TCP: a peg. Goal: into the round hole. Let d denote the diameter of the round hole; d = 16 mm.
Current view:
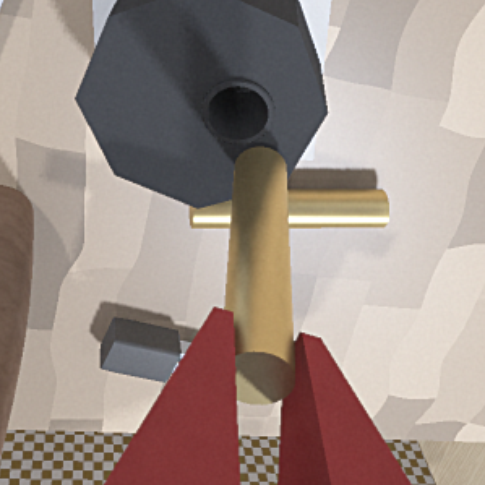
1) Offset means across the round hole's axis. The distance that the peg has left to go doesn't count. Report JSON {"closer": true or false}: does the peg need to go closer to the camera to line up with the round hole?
{"closer": true}
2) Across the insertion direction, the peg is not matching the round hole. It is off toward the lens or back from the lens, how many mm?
Back from the lens, 14.9 mm.
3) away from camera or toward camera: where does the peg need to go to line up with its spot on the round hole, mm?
toward camera, 14.9 mm
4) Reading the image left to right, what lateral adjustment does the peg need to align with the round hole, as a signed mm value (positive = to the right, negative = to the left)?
-6.5 mm
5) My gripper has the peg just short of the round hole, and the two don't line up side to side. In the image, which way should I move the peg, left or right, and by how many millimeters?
Left, 6.5 mm
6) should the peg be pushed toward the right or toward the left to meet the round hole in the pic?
toward the left
